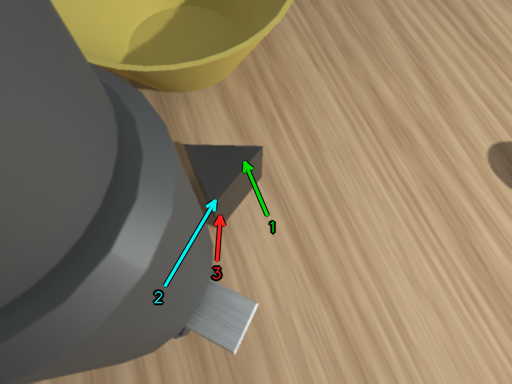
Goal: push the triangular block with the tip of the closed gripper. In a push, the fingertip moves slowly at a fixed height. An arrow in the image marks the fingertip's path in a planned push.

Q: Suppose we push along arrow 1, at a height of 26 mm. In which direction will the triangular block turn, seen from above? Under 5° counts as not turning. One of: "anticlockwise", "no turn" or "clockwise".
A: anticlockwise
